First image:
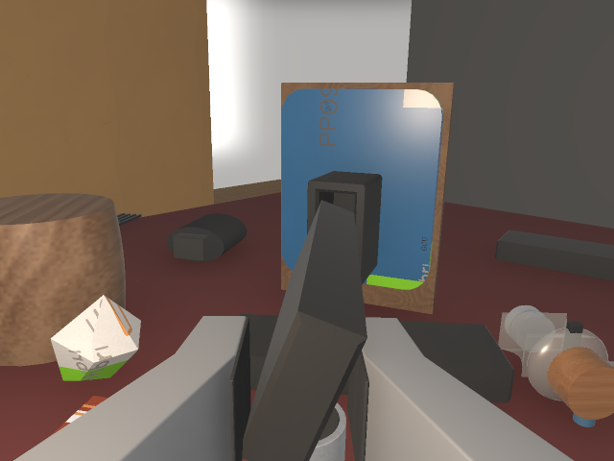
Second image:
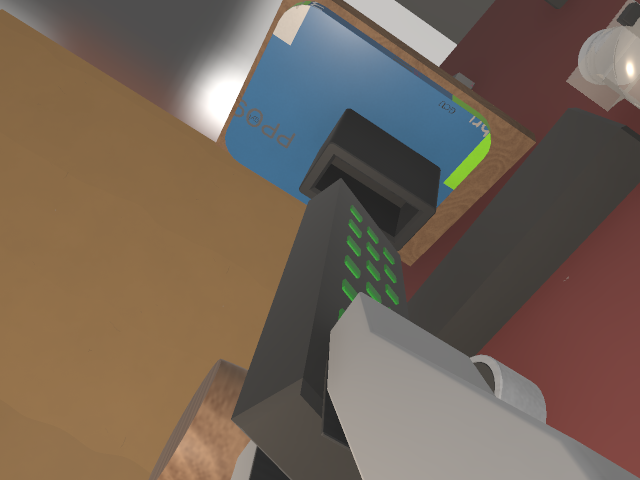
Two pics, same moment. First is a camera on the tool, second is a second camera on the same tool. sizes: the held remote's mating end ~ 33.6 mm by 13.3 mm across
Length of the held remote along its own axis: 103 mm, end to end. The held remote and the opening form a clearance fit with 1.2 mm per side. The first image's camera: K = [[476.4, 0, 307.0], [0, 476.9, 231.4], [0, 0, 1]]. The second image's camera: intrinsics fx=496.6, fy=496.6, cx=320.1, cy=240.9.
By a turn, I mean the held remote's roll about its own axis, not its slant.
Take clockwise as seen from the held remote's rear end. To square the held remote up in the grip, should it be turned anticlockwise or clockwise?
anticlockwise
